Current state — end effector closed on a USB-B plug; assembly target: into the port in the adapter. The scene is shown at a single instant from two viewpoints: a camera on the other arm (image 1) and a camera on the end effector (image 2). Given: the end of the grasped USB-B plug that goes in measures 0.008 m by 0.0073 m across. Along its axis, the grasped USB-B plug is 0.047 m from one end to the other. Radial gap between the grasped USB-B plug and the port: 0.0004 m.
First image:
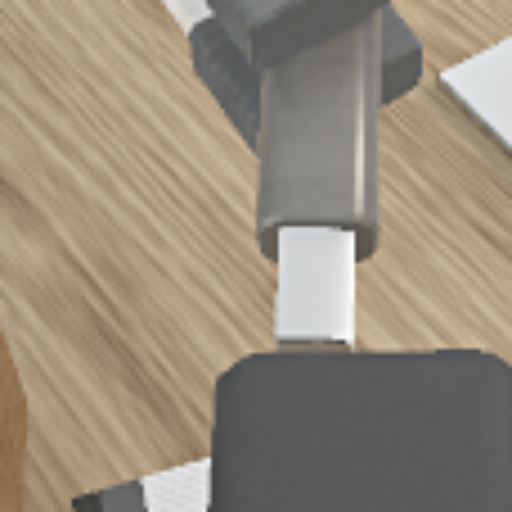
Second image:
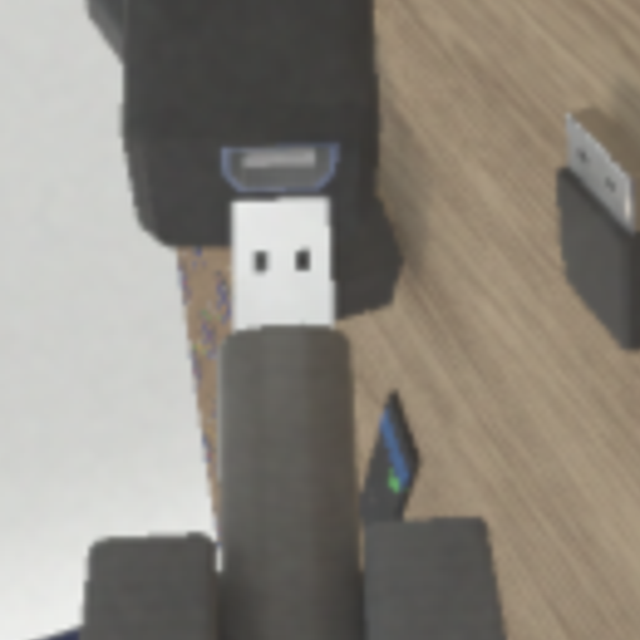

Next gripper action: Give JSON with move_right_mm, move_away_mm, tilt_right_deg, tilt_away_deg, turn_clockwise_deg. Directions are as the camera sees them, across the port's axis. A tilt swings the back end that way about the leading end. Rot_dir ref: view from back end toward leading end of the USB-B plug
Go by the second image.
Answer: {"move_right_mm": 0.0, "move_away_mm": 0.0, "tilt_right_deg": 0, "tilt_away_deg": 0, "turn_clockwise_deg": 0}
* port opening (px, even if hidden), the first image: (314, 400)
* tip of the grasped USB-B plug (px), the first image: (315, 356)
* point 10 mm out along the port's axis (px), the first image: (316, 302)
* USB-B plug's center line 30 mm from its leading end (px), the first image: (321, 88)
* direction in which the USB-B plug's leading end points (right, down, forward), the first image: [0.04, 0.82, -0.58]
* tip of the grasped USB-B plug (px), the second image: (280, 215)
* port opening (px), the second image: (279, 168)
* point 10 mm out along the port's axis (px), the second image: (282, 276)
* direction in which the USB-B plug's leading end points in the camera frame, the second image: [-0.07, -0.83, 0.56]
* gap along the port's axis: 4.4 mm
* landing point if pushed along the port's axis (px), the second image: (279, 168)
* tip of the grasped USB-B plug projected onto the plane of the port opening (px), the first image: (314, 400)
